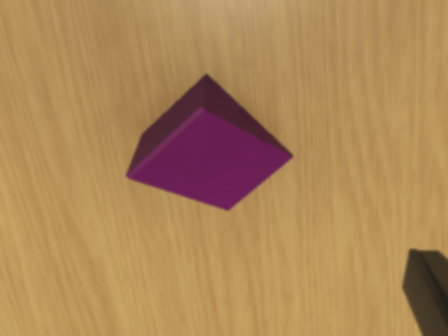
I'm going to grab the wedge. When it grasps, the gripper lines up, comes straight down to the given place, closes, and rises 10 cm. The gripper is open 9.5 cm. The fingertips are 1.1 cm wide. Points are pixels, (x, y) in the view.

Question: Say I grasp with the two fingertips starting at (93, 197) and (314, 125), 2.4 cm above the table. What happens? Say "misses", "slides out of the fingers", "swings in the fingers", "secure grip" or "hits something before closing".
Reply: slides out of the fingers
